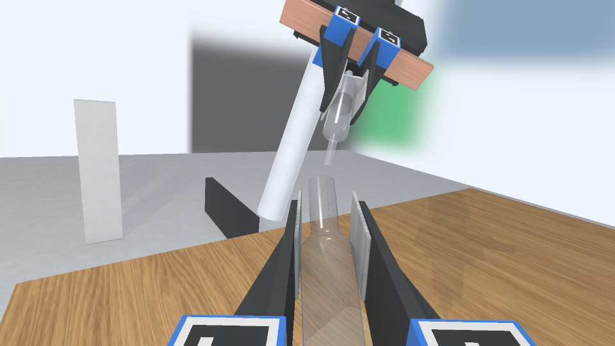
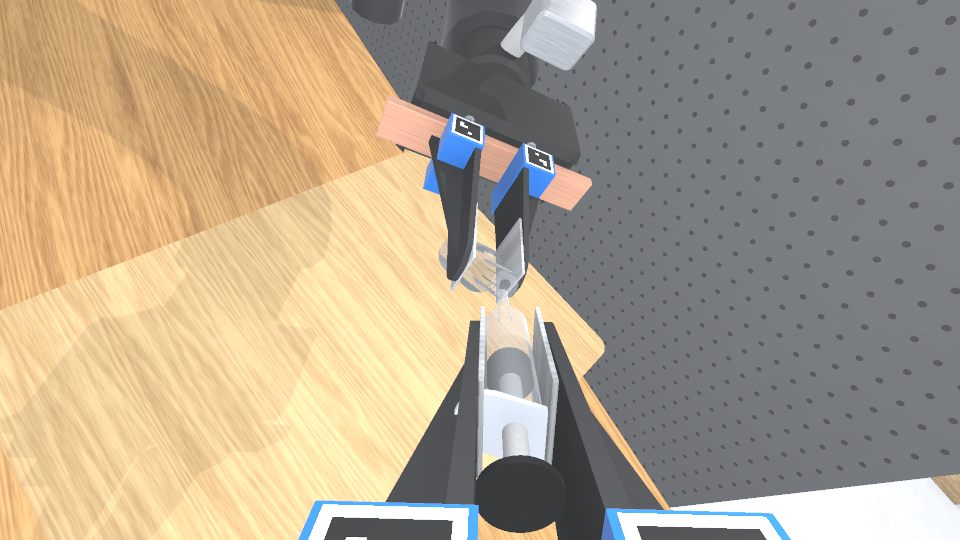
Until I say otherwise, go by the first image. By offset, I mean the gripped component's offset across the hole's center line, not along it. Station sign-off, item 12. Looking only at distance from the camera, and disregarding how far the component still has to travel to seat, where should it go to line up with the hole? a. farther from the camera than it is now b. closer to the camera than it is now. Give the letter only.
b

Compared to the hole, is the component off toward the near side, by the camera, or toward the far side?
Toward the far side, 2.3 mm.

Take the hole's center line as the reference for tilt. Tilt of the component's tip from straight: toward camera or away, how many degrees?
Toward, 16°

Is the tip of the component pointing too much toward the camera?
Yes

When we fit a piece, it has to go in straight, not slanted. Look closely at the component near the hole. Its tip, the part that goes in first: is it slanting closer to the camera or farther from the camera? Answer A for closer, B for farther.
A

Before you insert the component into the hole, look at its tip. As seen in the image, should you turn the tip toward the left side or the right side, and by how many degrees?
The right side, 14 degrees

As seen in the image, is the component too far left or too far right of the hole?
Too far right

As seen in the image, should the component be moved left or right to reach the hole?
Left

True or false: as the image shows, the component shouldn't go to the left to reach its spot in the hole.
False
